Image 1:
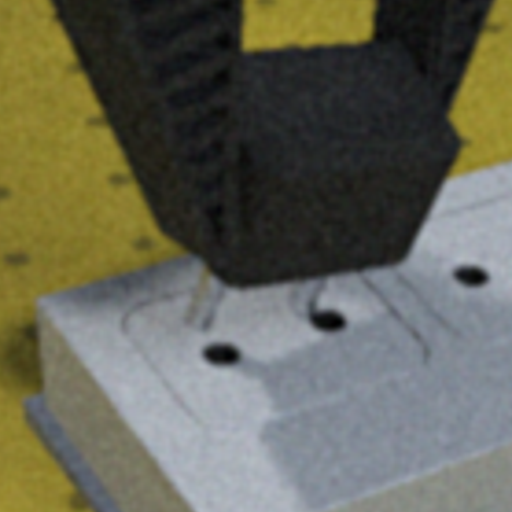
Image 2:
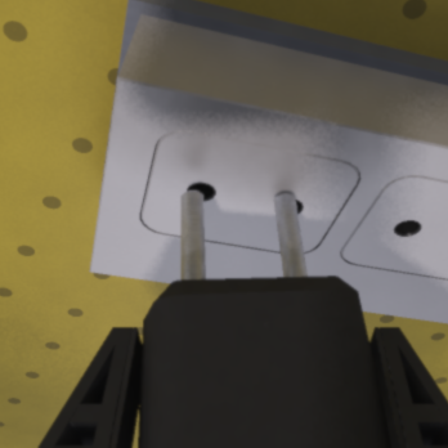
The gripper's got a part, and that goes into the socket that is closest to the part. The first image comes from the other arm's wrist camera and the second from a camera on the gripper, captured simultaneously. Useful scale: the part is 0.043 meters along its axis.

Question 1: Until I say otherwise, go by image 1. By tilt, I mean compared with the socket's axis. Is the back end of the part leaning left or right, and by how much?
Right, 15°

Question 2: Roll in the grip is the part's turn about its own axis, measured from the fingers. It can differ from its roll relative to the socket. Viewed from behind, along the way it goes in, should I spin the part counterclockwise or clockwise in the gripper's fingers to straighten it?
counterclockwise

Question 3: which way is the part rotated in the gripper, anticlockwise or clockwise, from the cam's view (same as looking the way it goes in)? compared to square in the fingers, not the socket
clockwise

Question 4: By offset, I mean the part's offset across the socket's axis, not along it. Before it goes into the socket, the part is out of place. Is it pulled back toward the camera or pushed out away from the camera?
Pushed out

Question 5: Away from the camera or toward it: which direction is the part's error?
Away from the camera.

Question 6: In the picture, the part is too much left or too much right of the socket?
Too much left

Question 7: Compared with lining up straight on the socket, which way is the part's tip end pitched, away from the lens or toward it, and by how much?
Away from the lens, 8°
